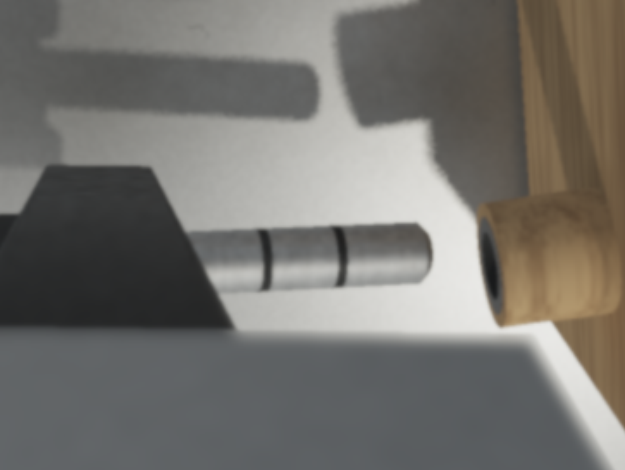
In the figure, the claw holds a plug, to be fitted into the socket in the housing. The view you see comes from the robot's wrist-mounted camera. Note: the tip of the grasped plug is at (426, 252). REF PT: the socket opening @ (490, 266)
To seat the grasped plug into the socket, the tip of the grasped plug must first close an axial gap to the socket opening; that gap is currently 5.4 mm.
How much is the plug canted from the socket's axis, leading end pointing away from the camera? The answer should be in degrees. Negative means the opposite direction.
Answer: 11

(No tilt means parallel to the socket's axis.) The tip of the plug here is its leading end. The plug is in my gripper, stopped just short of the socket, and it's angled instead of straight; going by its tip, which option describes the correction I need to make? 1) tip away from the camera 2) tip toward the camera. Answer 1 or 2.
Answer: 2

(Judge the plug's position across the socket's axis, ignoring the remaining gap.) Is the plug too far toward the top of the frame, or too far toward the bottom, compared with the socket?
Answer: Too far toward the top

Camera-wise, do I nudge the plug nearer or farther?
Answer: nearer

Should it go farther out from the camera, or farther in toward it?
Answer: Farther in toward the camera, 4.2 mm.

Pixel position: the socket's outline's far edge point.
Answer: (484, 266)

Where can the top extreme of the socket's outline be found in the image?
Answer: (485, 232)

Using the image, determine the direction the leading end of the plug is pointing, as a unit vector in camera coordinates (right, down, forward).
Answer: [0.99, -0.04, 0.12]

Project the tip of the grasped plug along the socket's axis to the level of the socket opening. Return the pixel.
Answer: (479, 244)

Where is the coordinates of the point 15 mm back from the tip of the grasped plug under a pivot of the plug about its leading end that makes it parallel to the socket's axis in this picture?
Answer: (278, 273)
